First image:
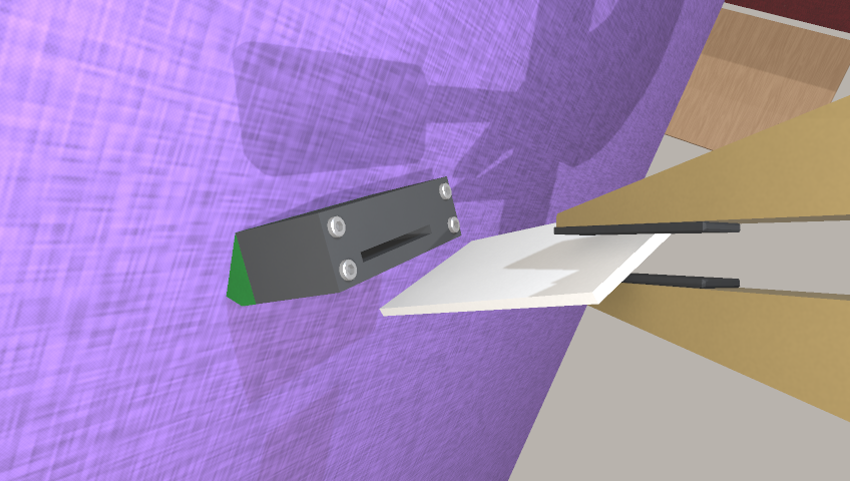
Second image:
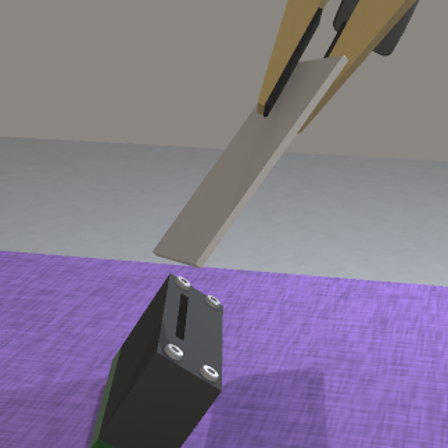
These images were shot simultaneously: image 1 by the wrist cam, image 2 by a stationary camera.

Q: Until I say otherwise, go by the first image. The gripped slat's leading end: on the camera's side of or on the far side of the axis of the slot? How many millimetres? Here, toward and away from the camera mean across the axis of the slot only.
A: Camera's side, 6 mm
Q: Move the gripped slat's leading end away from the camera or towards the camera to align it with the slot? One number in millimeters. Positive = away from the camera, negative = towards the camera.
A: 6
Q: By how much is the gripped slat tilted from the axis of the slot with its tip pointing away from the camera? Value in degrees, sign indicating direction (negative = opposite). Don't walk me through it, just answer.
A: 24
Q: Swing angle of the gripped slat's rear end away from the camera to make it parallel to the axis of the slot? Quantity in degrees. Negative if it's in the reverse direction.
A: 24
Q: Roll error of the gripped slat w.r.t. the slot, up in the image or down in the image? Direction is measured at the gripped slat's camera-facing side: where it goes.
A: Down
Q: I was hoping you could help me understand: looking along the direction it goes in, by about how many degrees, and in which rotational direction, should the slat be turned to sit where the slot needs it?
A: 13° clockwise
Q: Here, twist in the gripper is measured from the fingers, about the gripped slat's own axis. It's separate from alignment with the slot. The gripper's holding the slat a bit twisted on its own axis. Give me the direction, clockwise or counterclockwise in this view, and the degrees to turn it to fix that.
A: Clockwise, 31°
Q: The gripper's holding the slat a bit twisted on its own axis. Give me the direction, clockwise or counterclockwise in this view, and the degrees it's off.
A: Counterclockwise, 31°
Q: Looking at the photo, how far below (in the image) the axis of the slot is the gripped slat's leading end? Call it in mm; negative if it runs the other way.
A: 13
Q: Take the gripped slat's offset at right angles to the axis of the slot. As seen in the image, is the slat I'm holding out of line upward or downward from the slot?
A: downward
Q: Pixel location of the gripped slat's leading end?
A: (429, 276)
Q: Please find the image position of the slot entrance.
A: (399, 241)
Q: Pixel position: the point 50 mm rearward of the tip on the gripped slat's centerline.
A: (532, 261)
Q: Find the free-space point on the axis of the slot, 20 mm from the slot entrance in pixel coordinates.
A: (447, 232)
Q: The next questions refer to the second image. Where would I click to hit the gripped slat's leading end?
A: (175, 260)
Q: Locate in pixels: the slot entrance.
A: (182, 315)
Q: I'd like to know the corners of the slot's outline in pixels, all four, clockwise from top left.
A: (180, 292), (188, 297), (183, 341), (175, 336)
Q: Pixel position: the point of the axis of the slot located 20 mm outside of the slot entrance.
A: (212, 271)
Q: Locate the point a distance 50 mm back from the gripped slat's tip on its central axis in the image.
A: (255, 147)
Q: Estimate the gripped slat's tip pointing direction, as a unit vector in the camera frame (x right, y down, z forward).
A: [-0.57, 0.82, -0.04]
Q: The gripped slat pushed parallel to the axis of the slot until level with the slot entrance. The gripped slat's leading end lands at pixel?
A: (154, 290)
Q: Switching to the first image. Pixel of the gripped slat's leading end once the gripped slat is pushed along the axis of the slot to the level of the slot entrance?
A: (395, 281)
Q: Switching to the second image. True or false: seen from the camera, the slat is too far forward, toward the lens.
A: False
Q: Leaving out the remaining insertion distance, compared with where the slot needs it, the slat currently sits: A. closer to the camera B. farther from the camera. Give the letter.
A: B
